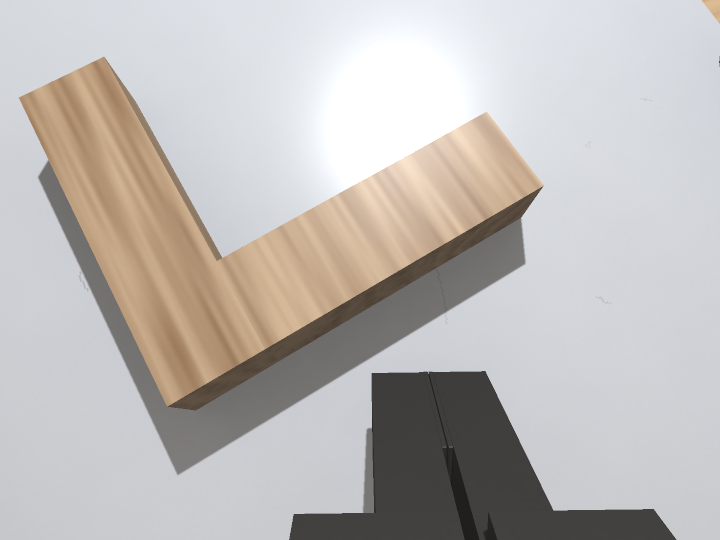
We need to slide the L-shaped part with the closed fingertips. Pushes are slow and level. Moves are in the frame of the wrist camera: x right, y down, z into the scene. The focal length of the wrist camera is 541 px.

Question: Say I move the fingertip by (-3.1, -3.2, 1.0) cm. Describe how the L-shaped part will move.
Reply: It slides along with almost no turn.
